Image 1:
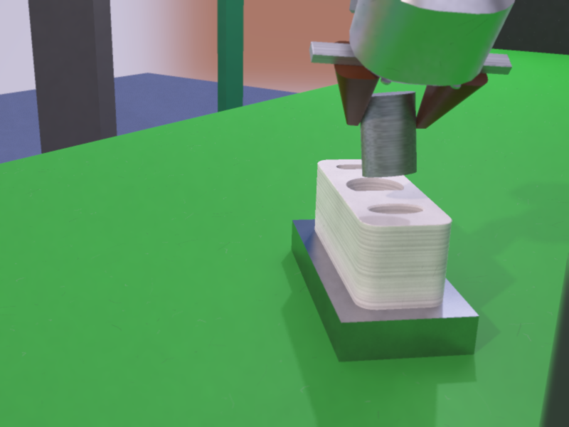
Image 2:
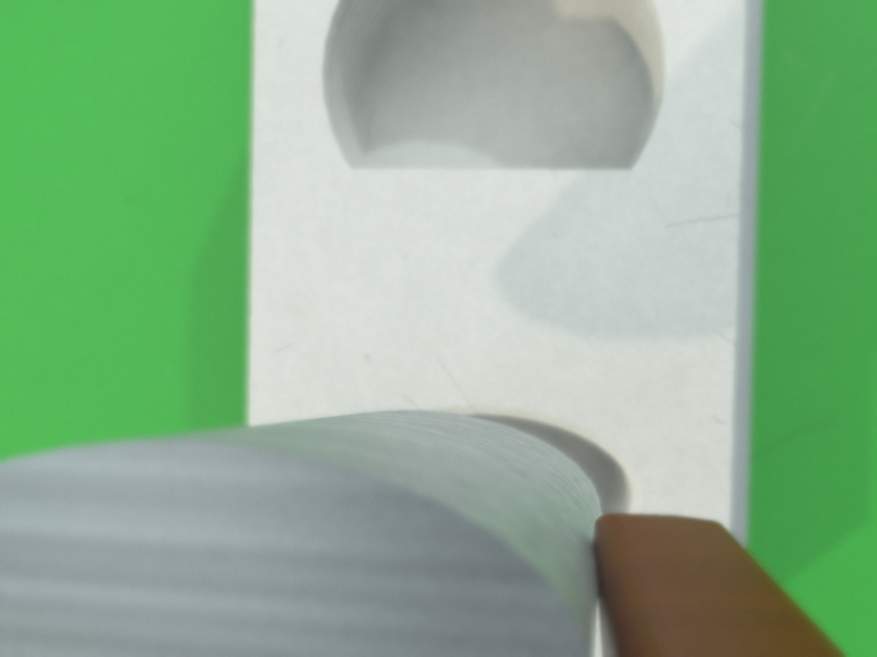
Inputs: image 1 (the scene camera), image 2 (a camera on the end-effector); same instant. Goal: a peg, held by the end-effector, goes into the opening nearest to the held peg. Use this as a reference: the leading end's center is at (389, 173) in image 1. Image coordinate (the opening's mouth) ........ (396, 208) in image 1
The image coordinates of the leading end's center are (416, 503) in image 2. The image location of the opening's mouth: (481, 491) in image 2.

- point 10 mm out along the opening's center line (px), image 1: (397, 191)
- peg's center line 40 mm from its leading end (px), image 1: (387, 99)
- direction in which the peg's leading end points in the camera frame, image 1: [0.07, 0.96, 0.26]
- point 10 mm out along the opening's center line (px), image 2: (475, 513)
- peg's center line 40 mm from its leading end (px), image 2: (217, 626)
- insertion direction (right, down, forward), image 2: [0.11, -0.03, 0.99]
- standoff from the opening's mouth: 19 mm
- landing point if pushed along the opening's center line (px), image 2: (439, 463)
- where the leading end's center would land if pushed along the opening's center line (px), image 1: (386, 207)
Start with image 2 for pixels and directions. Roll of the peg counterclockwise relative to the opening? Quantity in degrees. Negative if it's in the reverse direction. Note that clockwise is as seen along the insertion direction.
0
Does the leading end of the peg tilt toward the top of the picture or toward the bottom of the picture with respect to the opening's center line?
down
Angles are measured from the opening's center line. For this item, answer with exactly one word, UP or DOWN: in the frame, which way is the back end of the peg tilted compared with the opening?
UP
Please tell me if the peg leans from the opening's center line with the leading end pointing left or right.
right
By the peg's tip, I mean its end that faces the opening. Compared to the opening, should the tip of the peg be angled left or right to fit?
Left.
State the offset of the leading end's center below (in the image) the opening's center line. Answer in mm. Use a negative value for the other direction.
-3
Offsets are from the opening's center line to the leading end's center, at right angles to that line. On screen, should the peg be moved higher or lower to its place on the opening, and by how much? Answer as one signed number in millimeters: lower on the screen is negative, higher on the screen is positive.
-3 mm
